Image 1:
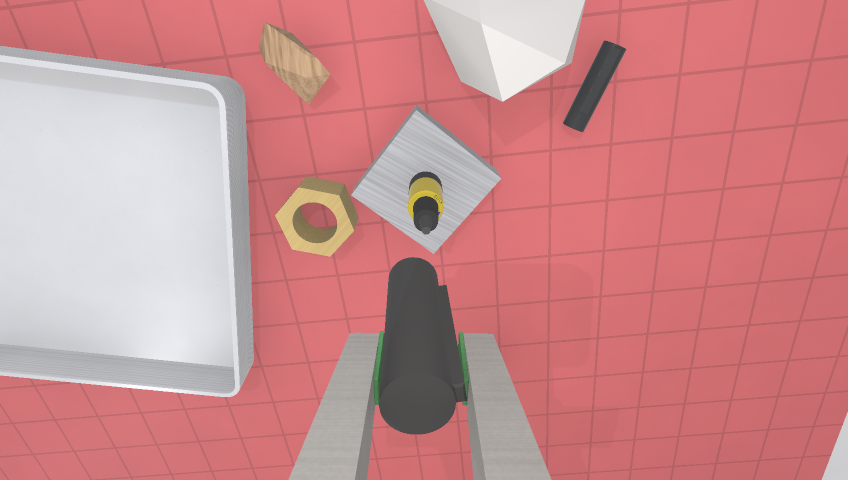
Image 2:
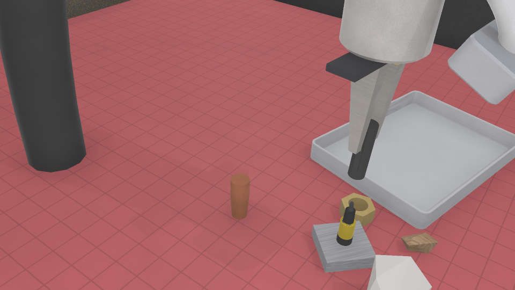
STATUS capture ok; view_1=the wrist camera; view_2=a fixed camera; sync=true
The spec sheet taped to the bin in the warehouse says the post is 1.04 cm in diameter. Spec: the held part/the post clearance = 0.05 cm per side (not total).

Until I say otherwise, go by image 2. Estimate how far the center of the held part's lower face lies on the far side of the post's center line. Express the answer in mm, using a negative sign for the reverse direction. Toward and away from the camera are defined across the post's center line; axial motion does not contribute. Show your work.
Image 2: leading end at [356, 174], post at [352, 202]
Image 1: leading end at [413, 279], post at [426, 230]
Let g be the gap along the axis, d the offset away from image 2's camera, and s the offset to the right in image 2
s ≈ -1.6 mm
In image 2 it looks 25.1 mm out along the axis: 0.76 g + 0.65 d = 25.1
In image 1 it looks -4.2 mm across the axis (right is positive): -0.91 d - 0.41 s = -4.2
Solving: g = 28.5 mm, d = 5.3 mm
So: 5.3

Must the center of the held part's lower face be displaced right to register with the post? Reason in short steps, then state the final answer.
Leading end at [356, 174], post at [352, 202]
Gap along the axis ≈ 28.4 mm
Pushed straight on, it lands at [351, 198]
Its miss has a component of 1.8 px left
Scale that way ≈ 1.12 px/mm
Offset = 1.8 / 1.12 = 1.6 mm
So: Yes

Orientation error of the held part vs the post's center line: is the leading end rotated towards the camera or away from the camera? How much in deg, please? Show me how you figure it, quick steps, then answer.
Leading end at [356, 174]
50 mm back along its center line: [368, 129]
If it were straight, that would be at [366, 126]
The difference has a component of 1.9 px towards the camera
At about 0.63 px/mm, that's 1.9 / 0.63 = 3.0 mm
Its tail end leans asin(3.0 / 50) = 3° that way, so its leading end points away from the camera
So: 3° away

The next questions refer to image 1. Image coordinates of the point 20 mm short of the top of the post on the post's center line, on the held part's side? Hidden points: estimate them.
[426, 256]

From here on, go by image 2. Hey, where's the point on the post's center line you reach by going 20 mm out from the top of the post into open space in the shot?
[355, 185]

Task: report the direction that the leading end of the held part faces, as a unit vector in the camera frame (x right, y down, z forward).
[-0.06, 0.78, 0.63]

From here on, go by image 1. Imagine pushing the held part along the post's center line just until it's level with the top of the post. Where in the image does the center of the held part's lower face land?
[414, 240]

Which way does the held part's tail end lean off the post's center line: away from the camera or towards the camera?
Towards

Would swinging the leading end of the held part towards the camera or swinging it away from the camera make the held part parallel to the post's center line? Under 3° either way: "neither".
Towards
